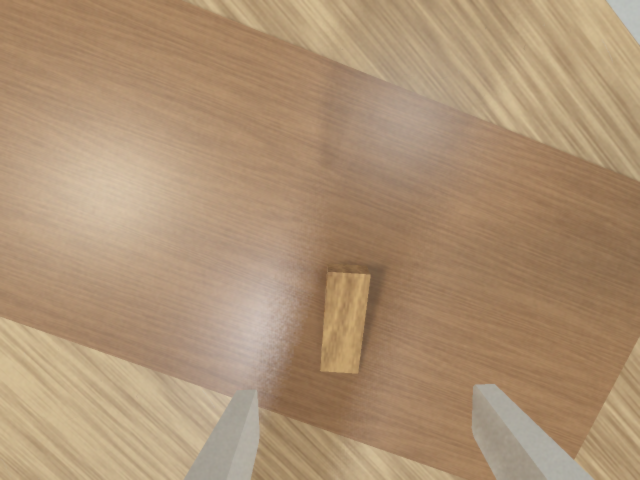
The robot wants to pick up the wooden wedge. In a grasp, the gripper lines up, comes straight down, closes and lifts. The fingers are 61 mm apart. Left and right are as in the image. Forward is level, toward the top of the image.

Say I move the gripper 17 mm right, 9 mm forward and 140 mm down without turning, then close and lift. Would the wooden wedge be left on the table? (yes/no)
yes

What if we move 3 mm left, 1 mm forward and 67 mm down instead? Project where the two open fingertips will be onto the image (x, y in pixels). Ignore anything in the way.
[275, 323] and [413, 320]

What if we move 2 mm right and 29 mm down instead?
[277, 365] and [449, 361]

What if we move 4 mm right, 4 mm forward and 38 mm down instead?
[284, 343] and [447, 339]

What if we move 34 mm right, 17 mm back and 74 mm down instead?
[356, 356] and [487, 353]
